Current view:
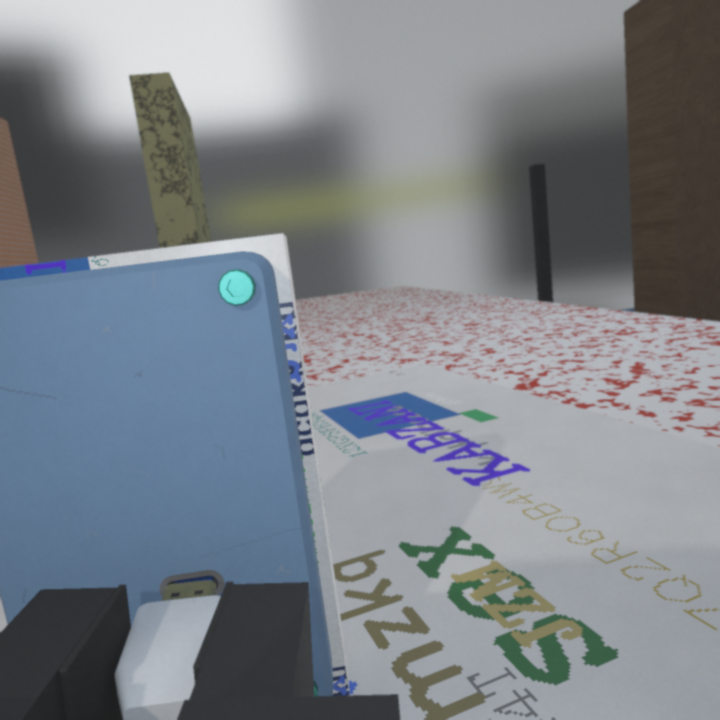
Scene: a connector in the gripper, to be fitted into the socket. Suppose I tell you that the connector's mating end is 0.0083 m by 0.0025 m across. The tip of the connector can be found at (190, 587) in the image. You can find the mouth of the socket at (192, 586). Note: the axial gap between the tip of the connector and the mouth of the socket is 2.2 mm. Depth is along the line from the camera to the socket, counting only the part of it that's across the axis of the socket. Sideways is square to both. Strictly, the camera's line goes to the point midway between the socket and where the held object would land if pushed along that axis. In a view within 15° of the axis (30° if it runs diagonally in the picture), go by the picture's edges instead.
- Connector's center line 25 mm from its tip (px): (162, 711)
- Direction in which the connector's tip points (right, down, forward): [-0.15, -0.23, 0.96]
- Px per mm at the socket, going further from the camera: 5.5
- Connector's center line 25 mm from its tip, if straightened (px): (148, 701)
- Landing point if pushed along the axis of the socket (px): (193, 580)
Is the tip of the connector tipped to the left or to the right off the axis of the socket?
Left
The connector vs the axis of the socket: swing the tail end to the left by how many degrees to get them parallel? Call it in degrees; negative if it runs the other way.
5
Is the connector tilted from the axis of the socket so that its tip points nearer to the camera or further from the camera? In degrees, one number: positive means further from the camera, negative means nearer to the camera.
-2
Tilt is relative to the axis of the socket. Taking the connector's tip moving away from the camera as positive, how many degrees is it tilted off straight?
-2°
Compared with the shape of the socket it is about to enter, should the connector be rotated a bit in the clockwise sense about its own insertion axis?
No
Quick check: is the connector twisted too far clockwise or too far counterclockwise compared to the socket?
clockwise
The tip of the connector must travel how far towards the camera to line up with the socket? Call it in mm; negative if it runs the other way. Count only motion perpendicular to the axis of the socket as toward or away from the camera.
-1
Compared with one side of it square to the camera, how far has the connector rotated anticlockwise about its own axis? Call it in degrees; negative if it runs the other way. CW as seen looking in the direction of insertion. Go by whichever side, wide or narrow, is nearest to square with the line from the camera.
16
